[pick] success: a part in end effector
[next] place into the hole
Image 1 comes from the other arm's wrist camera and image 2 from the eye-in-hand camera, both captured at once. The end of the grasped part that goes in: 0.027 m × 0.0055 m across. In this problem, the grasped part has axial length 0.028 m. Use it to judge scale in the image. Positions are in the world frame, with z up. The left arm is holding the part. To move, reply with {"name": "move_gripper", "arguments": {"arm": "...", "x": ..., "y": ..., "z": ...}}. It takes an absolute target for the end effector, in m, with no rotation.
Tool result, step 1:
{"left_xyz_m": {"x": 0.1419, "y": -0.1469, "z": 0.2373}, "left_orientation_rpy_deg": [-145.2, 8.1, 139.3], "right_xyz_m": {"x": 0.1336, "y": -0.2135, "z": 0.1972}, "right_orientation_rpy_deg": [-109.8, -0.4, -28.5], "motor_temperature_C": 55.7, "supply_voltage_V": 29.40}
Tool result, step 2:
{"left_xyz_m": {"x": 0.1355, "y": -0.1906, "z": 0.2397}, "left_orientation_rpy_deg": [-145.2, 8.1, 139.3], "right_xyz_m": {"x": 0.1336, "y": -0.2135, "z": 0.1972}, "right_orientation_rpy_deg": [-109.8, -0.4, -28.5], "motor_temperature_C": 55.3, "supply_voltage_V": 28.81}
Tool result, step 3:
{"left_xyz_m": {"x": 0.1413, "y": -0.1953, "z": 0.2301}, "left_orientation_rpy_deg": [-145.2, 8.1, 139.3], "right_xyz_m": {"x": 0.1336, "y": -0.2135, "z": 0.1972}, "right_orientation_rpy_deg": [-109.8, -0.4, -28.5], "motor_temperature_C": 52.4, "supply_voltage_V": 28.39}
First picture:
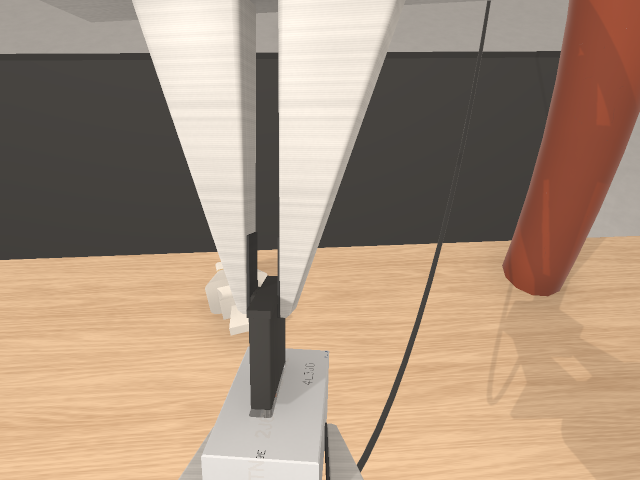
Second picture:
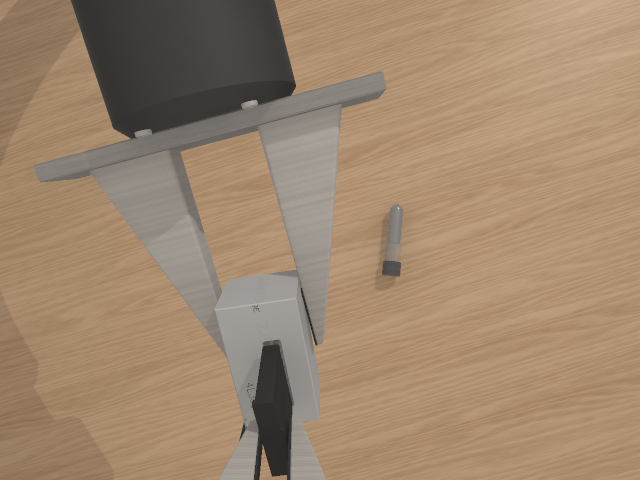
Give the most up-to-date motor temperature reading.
52.4 C
